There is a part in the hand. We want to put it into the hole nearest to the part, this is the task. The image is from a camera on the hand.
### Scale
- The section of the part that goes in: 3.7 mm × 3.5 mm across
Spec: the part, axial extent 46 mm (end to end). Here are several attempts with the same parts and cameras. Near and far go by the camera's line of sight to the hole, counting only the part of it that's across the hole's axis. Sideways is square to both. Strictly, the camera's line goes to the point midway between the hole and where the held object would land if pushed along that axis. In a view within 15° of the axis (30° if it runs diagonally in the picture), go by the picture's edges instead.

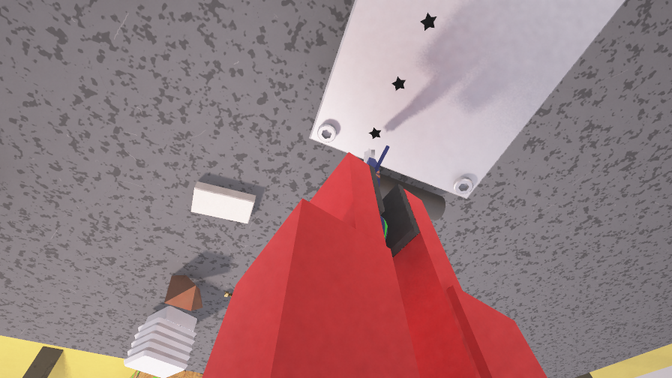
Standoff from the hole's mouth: 6.6 mm

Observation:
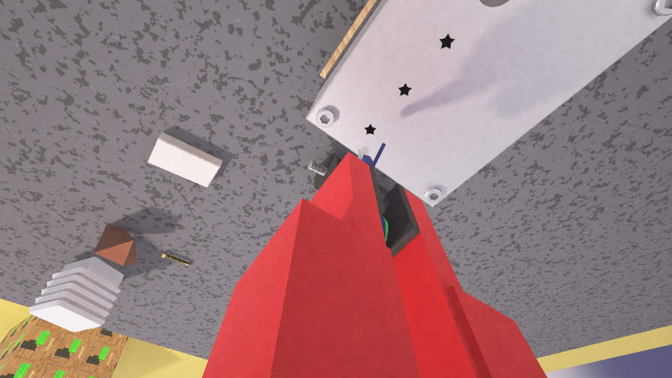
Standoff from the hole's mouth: 12.2 mm

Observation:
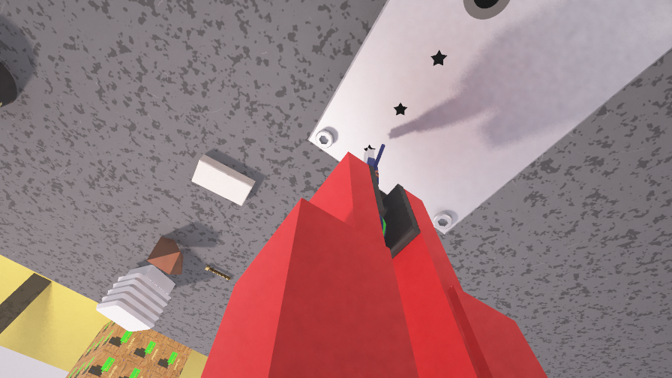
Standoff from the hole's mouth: 5.9 mm
